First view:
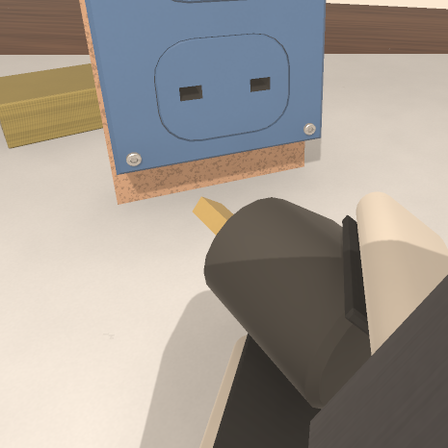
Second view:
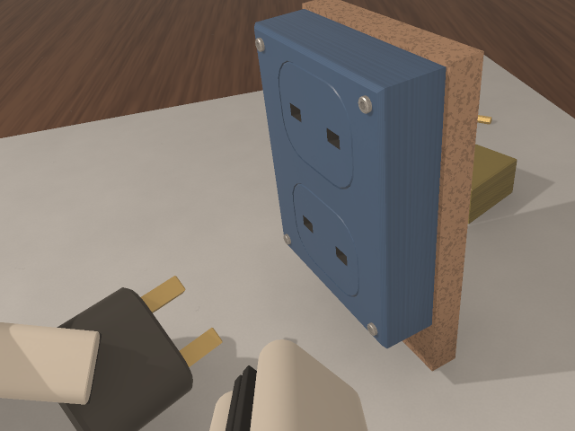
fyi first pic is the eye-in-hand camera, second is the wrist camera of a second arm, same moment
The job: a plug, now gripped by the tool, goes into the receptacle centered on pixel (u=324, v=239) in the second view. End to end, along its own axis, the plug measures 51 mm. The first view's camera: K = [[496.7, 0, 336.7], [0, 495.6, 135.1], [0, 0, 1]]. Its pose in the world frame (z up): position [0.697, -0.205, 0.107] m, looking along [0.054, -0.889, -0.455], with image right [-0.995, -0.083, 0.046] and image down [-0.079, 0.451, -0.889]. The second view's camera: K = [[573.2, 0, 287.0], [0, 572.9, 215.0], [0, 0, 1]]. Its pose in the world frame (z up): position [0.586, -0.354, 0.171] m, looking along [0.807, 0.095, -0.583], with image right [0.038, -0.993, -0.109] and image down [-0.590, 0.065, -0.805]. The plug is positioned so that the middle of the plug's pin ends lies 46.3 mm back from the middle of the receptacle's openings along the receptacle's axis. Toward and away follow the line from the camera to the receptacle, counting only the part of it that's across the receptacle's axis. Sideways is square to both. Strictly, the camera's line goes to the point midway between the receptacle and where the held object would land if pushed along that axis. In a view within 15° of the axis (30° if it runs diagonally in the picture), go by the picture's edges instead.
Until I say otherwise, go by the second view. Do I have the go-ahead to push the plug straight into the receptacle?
No. Swing the plug's back end 10.0° up in the image and 11.5° away from the camera, pivoting on its leading end. Roll it 39.8° counterclockwise, as seen from its back end. Shift the plug 4.5 mm up in the image and 17.8 mm toward the camera. Then slide it straight in.
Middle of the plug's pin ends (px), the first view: (239, 218)
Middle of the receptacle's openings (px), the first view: (226, 88)
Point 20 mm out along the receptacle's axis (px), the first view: (245, 113)
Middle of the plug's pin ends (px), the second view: (198, 309)
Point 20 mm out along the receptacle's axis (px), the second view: (272, 261)
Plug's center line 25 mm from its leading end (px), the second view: (136, 351)
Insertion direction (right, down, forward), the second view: [0.87, -0.36, 0.33]
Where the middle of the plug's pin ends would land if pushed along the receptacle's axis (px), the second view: (312, 258)
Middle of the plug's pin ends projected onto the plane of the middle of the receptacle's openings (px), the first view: (198, 137)
